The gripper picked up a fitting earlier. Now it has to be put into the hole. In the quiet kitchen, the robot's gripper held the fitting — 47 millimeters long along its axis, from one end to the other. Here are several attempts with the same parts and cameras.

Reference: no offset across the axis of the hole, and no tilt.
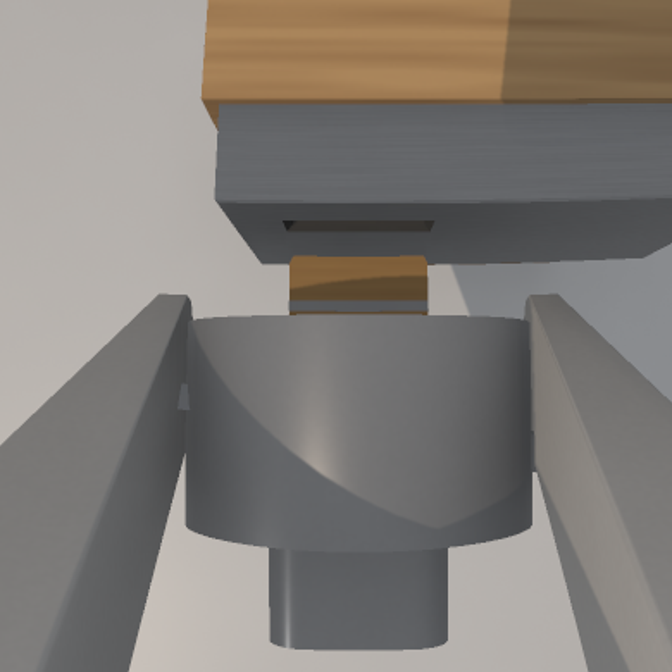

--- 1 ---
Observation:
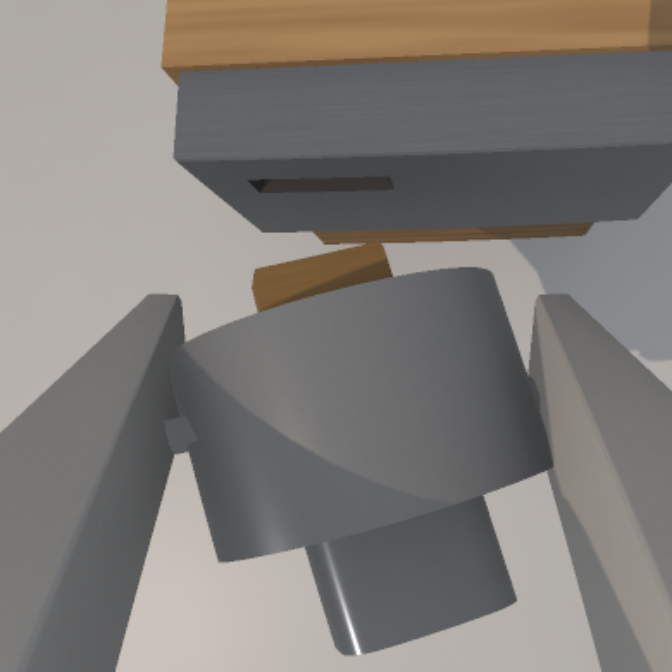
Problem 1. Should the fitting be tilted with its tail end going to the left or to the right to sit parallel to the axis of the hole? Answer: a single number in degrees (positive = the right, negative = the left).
-16
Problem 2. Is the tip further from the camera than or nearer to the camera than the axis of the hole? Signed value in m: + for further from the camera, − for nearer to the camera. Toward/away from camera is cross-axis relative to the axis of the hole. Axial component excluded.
-0.0030
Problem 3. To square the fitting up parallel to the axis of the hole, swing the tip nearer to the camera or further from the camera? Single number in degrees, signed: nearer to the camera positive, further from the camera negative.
+7

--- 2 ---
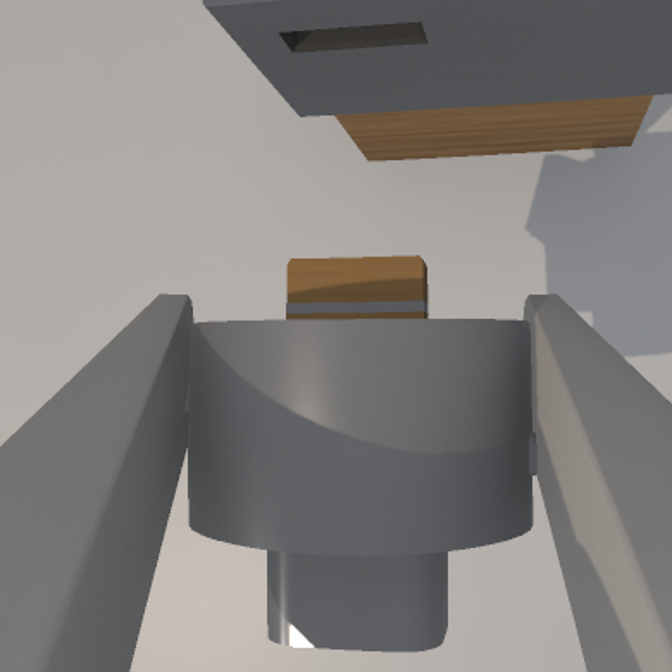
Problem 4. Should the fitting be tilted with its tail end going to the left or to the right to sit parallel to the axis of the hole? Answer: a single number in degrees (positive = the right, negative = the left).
0
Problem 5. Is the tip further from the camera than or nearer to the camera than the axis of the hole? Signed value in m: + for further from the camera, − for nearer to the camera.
+0.0021
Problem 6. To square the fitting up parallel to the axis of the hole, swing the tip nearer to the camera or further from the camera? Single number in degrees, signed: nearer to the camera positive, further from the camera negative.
0

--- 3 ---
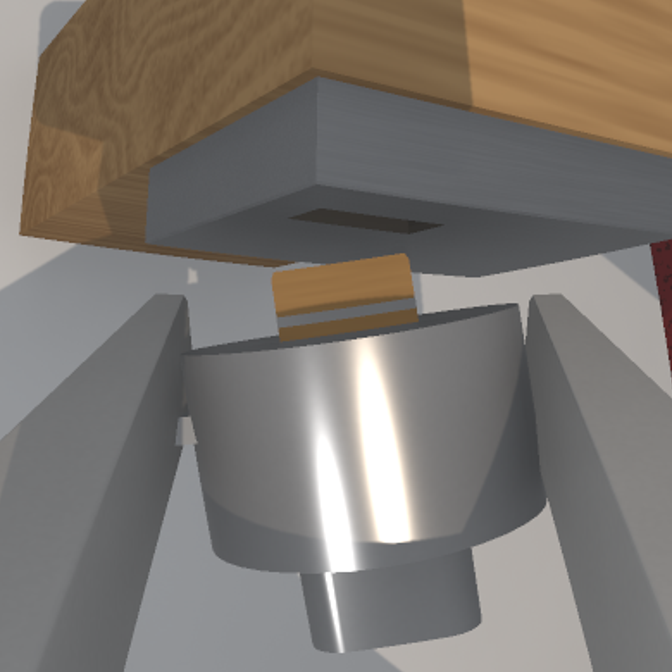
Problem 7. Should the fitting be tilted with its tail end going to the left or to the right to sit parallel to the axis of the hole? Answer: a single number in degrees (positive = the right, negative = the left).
-9
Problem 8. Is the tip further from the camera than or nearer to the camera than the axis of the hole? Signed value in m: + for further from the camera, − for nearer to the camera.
+0.0010
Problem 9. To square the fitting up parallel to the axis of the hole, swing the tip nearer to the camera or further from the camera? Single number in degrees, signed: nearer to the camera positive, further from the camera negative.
-7

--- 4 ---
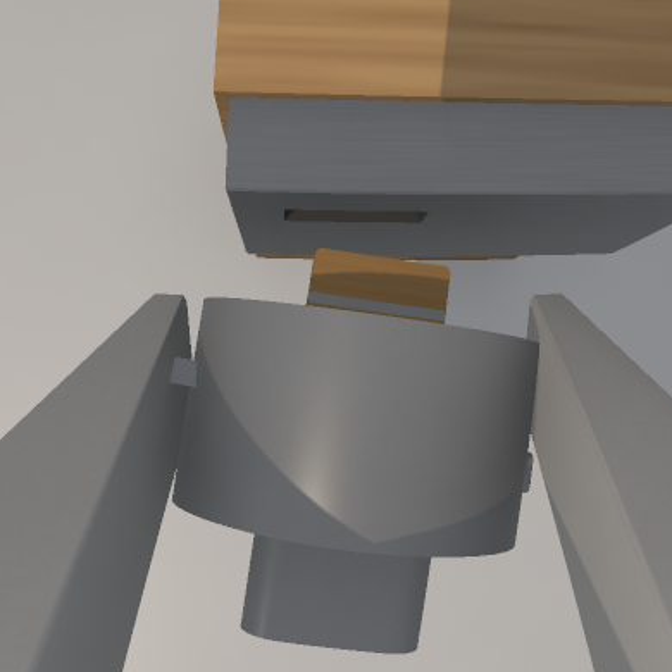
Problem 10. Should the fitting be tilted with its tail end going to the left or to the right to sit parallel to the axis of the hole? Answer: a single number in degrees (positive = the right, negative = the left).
+8
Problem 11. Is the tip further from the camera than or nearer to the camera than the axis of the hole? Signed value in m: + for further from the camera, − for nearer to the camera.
-0.0051
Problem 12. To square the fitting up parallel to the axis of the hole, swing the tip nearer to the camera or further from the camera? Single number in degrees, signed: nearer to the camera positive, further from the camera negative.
0

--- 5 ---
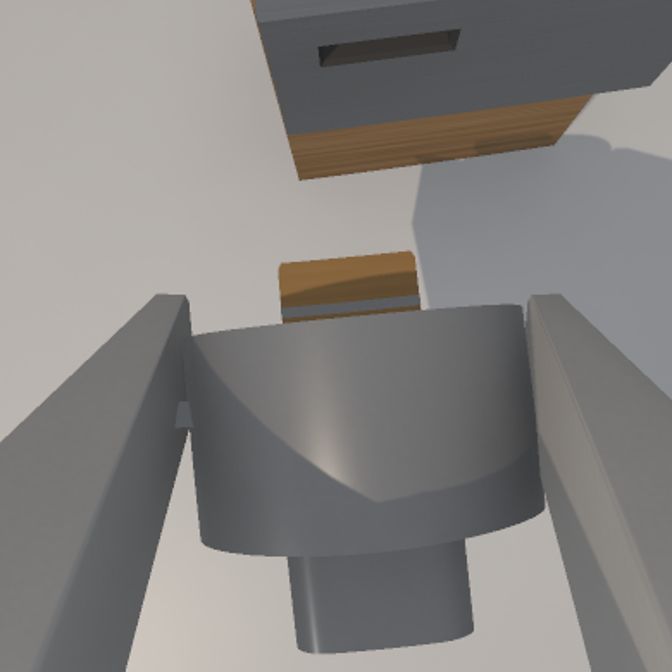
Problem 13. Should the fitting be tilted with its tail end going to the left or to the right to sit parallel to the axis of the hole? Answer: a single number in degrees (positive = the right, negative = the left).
+2
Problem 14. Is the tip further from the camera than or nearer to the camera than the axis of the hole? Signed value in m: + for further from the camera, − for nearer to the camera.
+0.0008
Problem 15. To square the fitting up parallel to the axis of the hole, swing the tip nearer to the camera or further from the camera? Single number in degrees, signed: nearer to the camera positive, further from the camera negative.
0

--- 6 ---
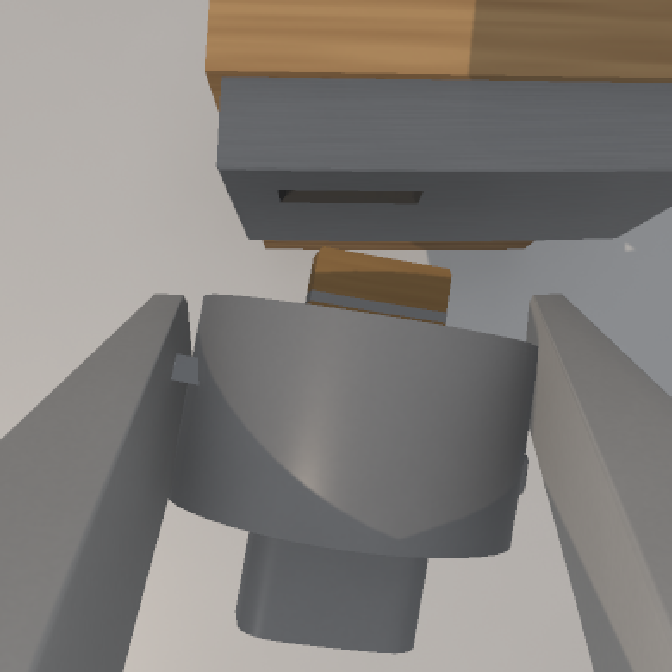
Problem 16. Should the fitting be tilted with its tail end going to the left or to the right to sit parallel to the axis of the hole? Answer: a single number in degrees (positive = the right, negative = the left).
+9
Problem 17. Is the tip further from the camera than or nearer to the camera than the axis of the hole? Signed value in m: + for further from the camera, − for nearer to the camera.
-0.0039
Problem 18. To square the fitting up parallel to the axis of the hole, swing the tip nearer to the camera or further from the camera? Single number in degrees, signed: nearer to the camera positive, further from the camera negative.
0

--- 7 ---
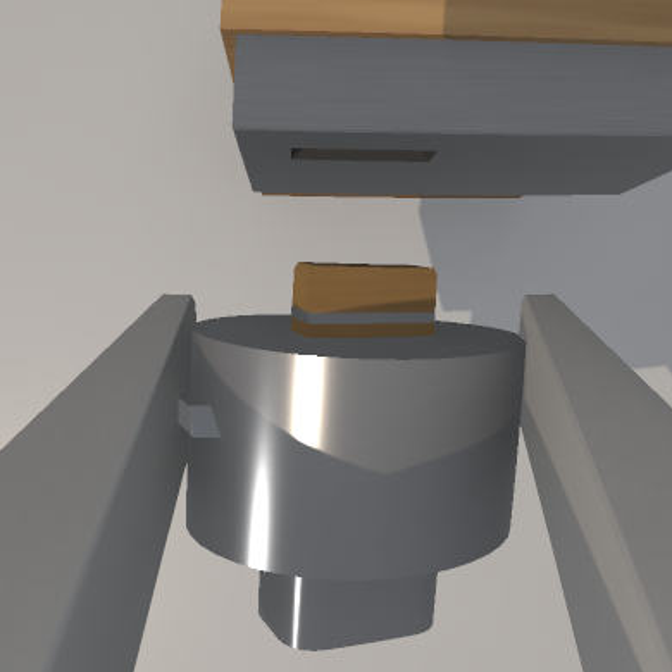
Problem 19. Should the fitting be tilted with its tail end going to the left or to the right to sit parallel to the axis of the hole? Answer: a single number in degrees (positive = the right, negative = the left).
+3
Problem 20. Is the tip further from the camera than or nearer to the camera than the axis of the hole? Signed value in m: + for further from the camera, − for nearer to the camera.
-0.0052
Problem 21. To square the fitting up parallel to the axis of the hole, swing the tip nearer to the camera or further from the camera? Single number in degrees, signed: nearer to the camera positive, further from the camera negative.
-8
